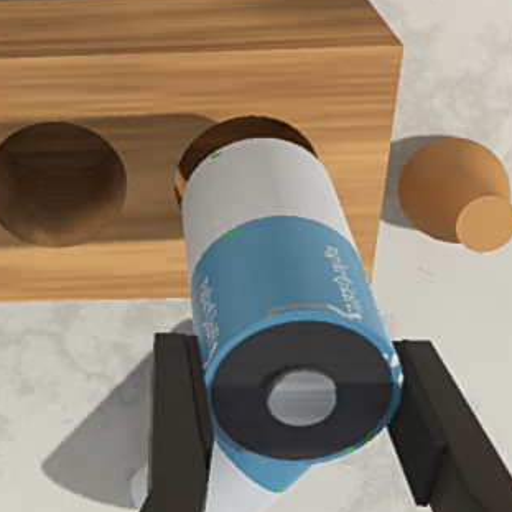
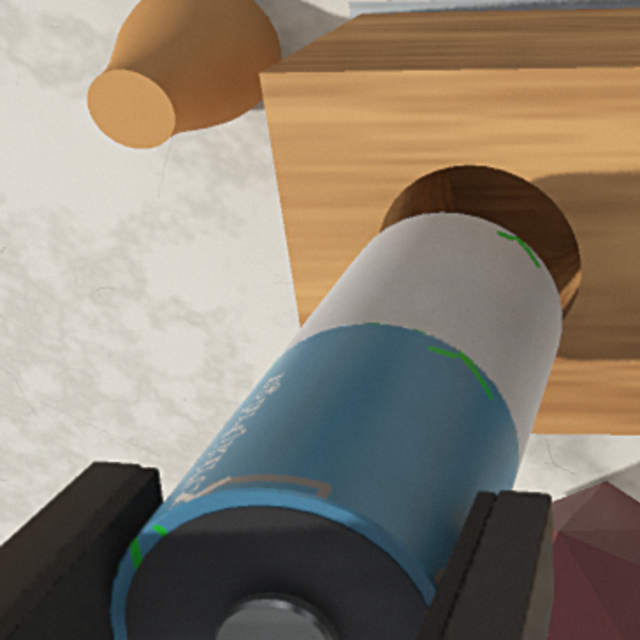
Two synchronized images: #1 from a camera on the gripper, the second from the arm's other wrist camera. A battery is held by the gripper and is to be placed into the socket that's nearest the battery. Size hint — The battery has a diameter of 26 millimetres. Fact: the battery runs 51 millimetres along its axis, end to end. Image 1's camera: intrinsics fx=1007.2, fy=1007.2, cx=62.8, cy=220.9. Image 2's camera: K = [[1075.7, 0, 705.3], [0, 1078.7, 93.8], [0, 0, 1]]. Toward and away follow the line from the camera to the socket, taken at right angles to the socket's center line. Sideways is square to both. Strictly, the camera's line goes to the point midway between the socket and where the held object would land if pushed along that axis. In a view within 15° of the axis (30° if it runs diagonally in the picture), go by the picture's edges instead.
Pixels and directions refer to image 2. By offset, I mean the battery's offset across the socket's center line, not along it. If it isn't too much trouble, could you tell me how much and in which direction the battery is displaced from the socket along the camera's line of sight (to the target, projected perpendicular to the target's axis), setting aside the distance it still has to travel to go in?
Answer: 1.2 mm away from the camera
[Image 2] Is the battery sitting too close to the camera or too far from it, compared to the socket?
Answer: Too far
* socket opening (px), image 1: (247, 181)
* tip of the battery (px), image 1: (257, 204)
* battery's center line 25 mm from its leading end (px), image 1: (275, 286)
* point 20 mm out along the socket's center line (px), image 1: (264, 238)
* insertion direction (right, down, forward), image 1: [0.01, -0.51, 0.86]
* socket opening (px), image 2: (479, 261)
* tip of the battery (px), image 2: (454, 312)
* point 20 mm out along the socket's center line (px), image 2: (429, 341)
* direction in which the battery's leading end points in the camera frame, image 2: [0.03, -0.29, 0.96]
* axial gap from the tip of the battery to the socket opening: 10.9 mm
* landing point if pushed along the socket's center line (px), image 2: (479, 271)
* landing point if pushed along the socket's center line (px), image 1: (248, 175)
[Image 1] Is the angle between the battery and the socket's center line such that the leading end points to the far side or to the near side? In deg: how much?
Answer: 0.7° to the far side
